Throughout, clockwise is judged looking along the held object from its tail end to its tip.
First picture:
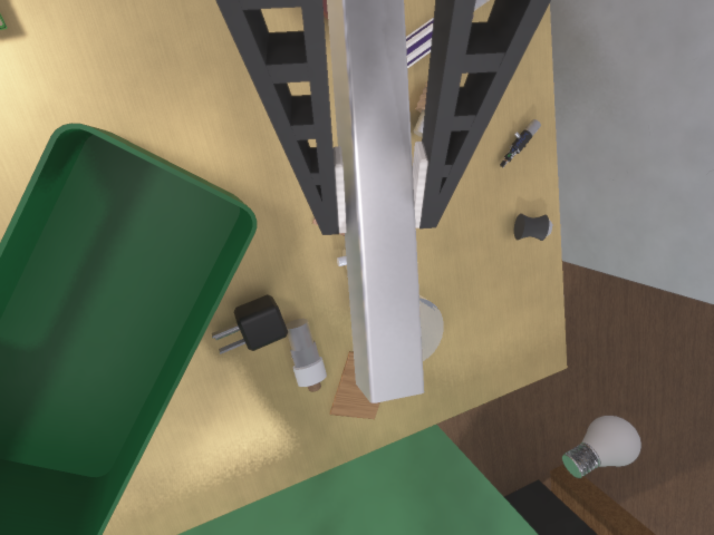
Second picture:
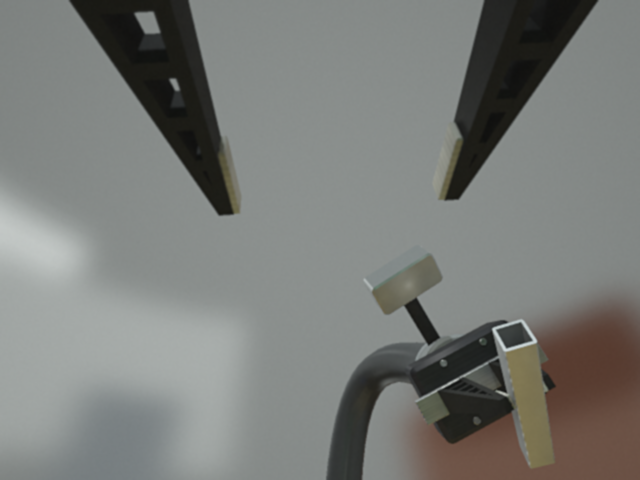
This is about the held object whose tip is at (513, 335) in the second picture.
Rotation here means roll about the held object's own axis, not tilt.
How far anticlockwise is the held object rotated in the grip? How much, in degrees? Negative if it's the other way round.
14
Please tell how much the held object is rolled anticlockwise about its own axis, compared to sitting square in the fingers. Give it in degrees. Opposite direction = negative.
14
